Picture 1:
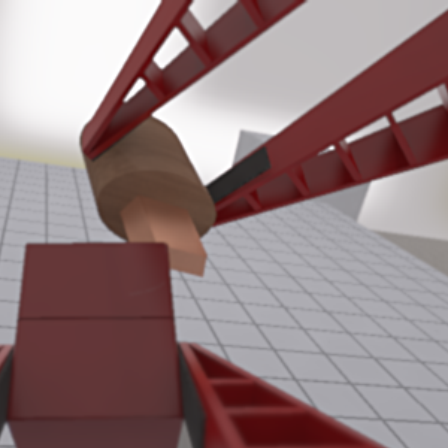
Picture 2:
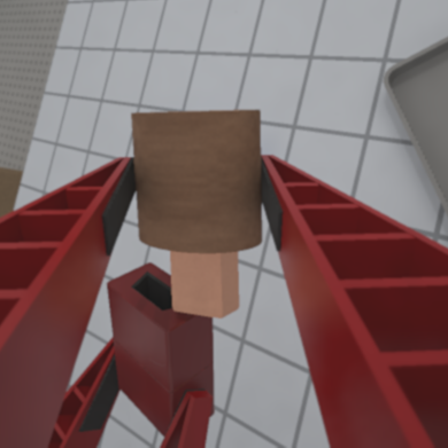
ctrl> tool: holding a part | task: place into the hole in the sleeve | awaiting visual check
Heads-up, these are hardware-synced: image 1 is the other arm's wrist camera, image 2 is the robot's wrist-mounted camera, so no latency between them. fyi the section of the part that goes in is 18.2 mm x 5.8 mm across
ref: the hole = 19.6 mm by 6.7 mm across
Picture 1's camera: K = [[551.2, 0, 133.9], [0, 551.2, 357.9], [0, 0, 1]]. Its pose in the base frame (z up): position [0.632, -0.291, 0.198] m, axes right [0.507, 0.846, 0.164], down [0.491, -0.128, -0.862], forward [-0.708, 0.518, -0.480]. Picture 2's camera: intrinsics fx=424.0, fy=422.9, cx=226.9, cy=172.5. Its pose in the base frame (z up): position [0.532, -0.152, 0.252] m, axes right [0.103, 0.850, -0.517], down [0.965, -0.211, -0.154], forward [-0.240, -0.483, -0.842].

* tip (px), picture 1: [177, 260]
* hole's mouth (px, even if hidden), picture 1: [98, 268]
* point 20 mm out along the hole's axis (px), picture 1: [98, 206]
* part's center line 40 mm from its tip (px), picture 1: [140, 167]
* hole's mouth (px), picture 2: [157, 292]
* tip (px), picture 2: [201, 309]
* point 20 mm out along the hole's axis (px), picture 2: [153, 229]
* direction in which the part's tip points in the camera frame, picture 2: [0.03, 0.99, 0.16]
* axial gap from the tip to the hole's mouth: 3.3 mm
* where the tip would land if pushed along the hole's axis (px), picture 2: [202, 320]
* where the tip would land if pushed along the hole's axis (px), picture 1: [178, 271]
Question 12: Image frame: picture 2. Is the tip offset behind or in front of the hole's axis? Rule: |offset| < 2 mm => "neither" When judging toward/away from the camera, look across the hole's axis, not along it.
in front
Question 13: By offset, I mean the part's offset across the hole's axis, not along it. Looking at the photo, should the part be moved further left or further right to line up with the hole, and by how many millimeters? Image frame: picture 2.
Further left, 11.5 mm
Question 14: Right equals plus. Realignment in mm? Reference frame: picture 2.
-11.5 mm
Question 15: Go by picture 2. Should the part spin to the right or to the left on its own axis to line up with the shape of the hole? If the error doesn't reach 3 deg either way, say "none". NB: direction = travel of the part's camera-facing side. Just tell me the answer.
left
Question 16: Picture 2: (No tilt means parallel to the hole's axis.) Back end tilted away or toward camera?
away
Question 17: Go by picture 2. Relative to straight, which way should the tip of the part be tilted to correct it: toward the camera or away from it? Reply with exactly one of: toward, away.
away
